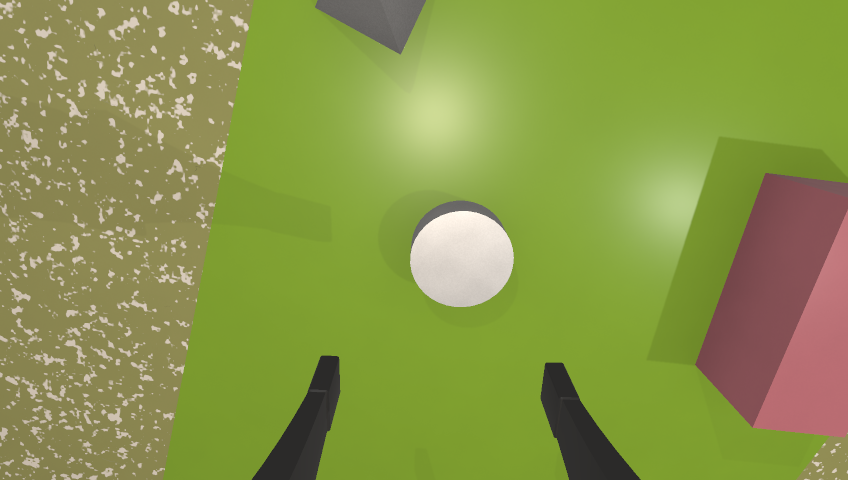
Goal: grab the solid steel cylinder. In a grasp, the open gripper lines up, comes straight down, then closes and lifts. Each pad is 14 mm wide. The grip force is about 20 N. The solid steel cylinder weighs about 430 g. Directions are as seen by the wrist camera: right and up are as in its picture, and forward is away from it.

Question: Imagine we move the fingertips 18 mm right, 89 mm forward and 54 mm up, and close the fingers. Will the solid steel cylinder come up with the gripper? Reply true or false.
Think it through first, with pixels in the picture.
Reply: Open fingertips: (398, 235) and (534, 240)
Their height above the table: 9 mm
Way in: clear.
The fingers overlap it by 13 mm from their tips.
Width at the pads: 55 mm
Once gripped, the pads press on it head-on.
Weight: about 430 g
Center of mass: (460, 253), 9 mm horizontally from the middle of where it's gripped
The pads can hold that.
Answer: true

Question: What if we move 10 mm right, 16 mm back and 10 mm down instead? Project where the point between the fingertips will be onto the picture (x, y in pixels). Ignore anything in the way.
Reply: (472, 420)
